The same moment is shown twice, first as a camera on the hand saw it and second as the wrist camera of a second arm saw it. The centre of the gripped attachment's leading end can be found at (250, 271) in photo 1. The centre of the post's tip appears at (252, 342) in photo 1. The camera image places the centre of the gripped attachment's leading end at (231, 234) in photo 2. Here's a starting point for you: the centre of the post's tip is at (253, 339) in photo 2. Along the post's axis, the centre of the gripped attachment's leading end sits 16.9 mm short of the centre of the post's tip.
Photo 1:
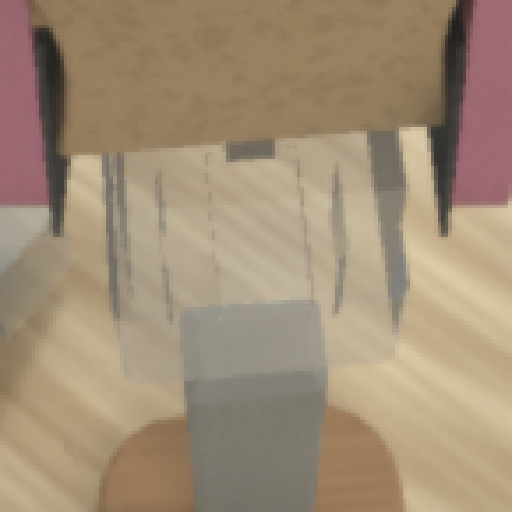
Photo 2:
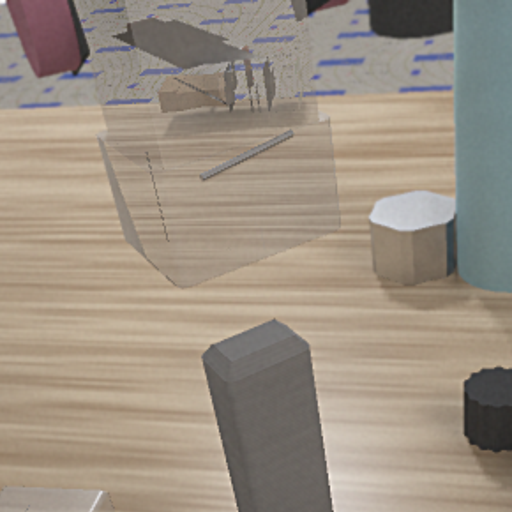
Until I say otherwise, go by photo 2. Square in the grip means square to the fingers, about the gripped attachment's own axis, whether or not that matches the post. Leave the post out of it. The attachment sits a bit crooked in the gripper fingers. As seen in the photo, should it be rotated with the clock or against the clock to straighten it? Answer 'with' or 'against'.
with

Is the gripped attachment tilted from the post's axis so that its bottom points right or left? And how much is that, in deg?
left, 0.1 degrees

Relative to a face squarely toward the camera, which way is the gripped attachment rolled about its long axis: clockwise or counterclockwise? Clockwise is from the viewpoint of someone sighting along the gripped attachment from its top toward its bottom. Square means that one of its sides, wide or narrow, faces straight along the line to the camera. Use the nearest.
counterclockwise

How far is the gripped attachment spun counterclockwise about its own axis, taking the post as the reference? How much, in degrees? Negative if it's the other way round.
0.0

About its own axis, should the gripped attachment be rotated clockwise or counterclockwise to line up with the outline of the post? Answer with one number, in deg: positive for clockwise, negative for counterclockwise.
0.0

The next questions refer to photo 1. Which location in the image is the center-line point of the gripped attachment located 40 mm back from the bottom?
(250, 42)

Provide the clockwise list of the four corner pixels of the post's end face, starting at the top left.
(195, 316), (304, 306), (311, 368), (200, 378)

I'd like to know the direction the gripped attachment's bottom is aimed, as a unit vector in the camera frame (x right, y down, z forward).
[0.00, 0.50, 0.87]

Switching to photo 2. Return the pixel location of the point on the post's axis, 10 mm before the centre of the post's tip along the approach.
(241, 279)

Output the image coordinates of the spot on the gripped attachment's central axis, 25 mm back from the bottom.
(193, 38)

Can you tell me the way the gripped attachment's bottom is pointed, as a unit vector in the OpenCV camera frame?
[0.11, 0.78, 0.61]

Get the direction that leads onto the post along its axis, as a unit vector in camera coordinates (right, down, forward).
[0.11, 0.78, 0.62]

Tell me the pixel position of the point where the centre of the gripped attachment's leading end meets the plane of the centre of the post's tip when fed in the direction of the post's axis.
(251, 339)

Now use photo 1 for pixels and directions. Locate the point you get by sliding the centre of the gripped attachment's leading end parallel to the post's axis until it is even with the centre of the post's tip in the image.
(251, 339)
